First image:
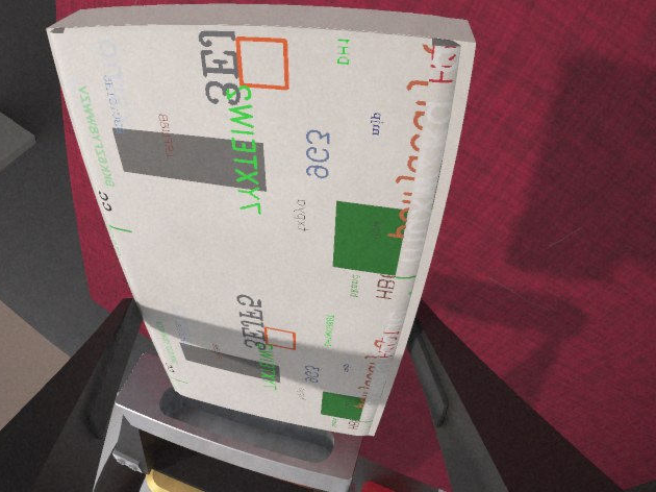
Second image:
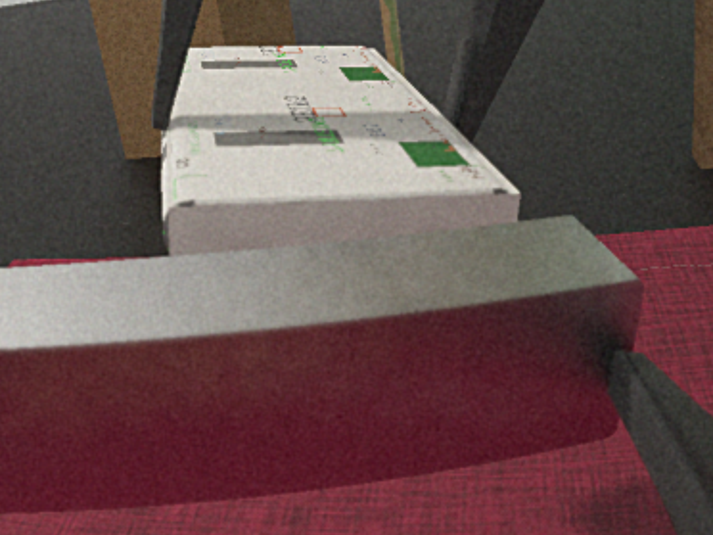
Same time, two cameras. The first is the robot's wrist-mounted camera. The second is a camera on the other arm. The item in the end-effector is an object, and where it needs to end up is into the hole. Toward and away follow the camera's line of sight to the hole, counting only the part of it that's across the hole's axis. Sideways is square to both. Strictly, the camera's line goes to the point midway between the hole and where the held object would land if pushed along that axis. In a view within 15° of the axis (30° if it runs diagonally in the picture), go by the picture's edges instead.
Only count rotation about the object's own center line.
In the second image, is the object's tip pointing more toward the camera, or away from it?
toward

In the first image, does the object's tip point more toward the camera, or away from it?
away

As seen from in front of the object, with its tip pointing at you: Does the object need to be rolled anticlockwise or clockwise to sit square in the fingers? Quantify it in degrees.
17° clockwise
